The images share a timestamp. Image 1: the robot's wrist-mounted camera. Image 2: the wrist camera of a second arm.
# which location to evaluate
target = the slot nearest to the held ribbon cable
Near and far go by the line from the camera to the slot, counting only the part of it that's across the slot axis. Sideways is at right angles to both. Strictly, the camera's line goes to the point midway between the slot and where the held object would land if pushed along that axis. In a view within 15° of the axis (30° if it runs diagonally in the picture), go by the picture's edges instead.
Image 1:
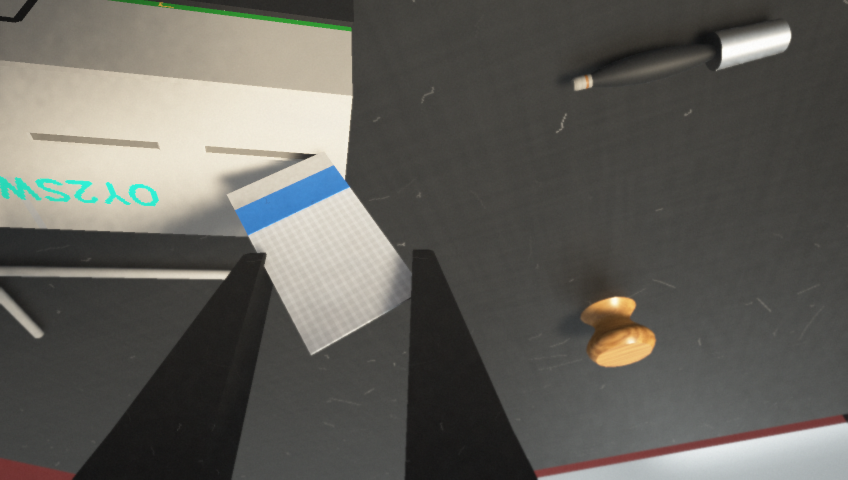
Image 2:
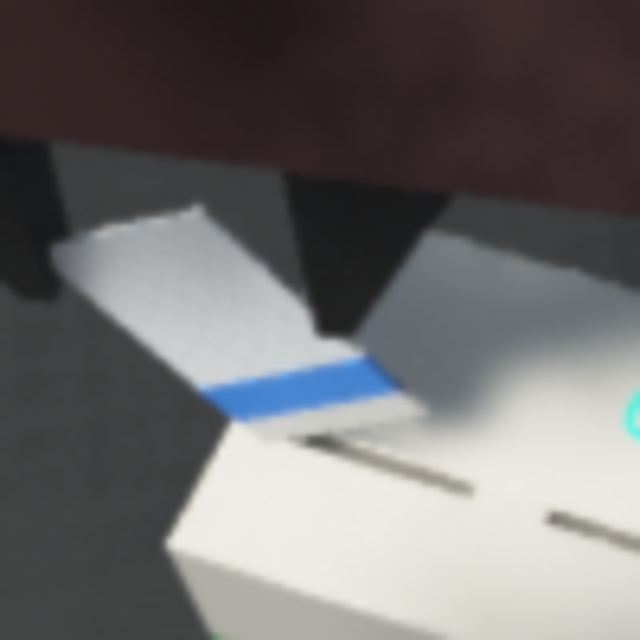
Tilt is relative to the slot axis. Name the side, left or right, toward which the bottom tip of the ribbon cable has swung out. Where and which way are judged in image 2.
right

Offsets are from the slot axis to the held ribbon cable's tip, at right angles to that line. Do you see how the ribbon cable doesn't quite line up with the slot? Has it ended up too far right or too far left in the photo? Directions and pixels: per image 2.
It's ended up too far left.

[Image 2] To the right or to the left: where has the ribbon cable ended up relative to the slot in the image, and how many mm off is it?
To the left, 2 mm

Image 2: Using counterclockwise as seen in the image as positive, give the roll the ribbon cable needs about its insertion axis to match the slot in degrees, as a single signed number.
-13.5

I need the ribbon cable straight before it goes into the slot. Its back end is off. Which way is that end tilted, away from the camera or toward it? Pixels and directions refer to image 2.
Away from the camera.

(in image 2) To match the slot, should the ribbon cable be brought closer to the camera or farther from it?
Closer
